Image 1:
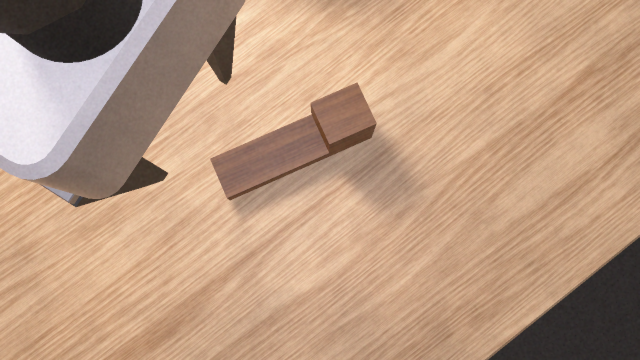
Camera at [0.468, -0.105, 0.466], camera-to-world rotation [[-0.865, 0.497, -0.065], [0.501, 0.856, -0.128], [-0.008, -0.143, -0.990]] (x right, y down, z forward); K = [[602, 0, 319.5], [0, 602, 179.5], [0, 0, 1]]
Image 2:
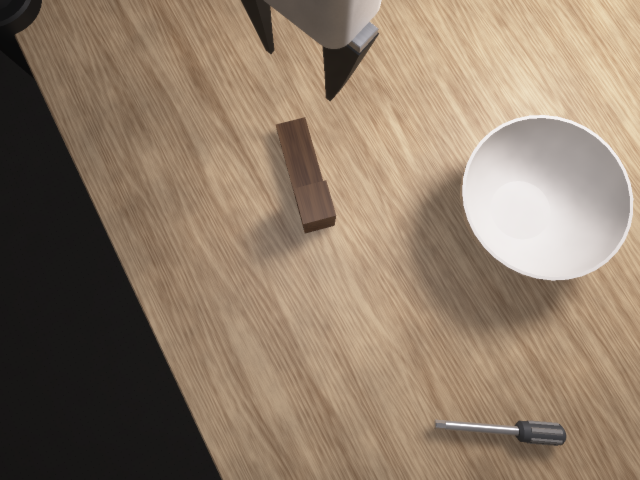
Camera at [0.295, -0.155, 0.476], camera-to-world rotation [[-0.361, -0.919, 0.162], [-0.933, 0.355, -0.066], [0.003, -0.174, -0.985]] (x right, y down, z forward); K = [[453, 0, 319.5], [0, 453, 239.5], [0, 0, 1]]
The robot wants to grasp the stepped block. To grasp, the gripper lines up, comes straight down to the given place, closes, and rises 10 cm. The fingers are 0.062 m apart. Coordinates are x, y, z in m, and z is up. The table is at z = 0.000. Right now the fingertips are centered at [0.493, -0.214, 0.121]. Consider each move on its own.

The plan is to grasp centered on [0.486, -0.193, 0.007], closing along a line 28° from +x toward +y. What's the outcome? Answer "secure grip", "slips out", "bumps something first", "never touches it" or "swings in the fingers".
bumps something first

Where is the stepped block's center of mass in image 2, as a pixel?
[308, 186]

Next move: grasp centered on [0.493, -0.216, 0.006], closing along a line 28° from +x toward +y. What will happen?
It slips out as the fingers close.

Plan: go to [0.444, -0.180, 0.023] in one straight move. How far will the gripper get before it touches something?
About 0.092 m
